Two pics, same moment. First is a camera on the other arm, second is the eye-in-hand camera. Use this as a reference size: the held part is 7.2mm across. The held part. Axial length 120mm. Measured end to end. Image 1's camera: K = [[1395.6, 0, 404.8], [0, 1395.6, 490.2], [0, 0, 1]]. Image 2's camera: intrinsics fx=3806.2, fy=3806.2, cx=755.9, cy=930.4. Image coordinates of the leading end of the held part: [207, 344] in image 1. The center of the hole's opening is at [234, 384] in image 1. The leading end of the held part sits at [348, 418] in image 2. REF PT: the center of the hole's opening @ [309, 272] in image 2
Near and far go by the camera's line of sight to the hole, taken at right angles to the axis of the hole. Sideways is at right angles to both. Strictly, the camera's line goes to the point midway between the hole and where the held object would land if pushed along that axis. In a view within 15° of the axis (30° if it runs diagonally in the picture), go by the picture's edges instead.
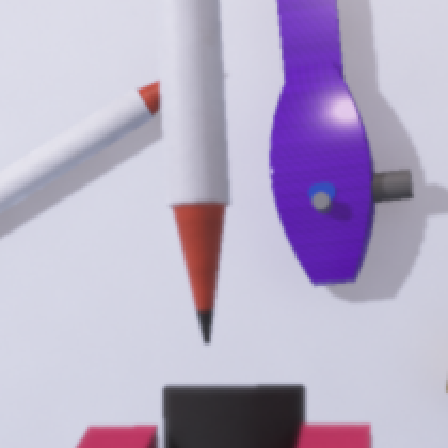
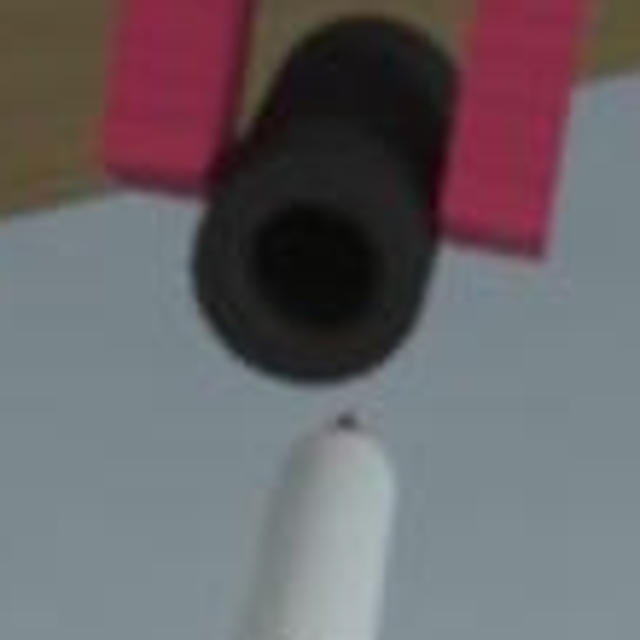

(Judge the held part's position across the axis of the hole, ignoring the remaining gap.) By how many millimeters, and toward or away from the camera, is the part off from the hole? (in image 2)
7 mm away from the camera.
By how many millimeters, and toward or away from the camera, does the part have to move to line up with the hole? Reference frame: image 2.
7 mm toward the camera.
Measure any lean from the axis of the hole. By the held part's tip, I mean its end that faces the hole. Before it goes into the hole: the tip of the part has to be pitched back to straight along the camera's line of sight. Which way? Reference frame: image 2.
Toward the lens
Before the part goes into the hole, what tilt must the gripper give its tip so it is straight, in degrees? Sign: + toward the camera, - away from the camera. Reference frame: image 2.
+2°
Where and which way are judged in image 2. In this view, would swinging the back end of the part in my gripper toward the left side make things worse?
No
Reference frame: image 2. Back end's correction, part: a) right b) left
b
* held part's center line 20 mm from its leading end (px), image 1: [197, 168]
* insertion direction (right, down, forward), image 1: [0.01, 1.00, 0.07]
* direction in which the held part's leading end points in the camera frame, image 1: [0.04, 0.99, 0.10]
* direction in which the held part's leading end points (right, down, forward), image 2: [-0.05, -0.39, 0.92]
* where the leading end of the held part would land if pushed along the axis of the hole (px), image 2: [354, 399]
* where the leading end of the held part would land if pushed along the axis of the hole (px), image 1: [207, 385]
